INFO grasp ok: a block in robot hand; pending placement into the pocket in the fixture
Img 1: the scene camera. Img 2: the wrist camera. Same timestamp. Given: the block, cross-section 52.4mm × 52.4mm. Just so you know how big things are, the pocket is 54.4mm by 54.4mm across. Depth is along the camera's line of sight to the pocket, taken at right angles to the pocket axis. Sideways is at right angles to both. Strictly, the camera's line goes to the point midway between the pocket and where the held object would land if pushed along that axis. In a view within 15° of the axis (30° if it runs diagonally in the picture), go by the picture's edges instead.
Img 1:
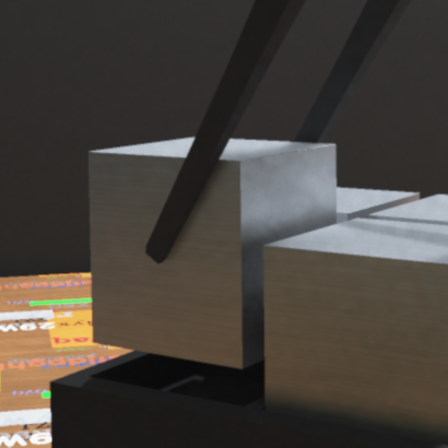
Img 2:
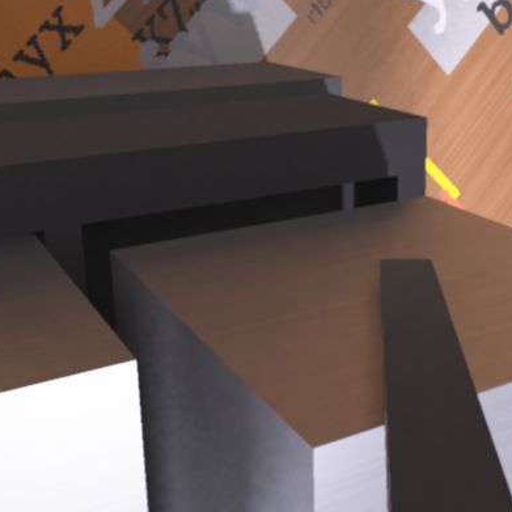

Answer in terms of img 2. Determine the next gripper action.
It's lined up and straight, so slide it straight in.
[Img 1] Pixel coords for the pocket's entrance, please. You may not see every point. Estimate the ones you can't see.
(217, 367)
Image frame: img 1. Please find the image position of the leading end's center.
(217, 335)
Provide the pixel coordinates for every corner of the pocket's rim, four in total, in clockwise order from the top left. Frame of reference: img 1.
(88, 376), (196, 335), (341, 358), (244, 406)
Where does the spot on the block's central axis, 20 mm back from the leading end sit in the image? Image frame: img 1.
(216, 268)
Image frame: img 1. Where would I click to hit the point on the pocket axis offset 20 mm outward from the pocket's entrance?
(216, 301)
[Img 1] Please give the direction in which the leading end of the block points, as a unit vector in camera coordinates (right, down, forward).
[0.01, 1.00, 0.08]
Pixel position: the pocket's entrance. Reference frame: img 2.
(261, 354)
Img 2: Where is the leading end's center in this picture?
(289, 379)
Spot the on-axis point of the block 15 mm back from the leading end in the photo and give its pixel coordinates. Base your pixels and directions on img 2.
(337, 421)
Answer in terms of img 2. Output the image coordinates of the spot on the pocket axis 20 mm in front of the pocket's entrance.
(320, 406)
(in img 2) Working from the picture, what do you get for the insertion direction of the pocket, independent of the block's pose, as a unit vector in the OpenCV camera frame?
[-0.53, -0.23, 0.82]
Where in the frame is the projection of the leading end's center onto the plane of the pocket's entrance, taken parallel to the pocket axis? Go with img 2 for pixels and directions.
(262, 356)
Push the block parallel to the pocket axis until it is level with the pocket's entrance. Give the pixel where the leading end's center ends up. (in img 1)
(217, 366)
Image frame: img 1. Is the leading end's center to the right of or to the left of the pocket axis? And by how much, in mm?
0.0 mm
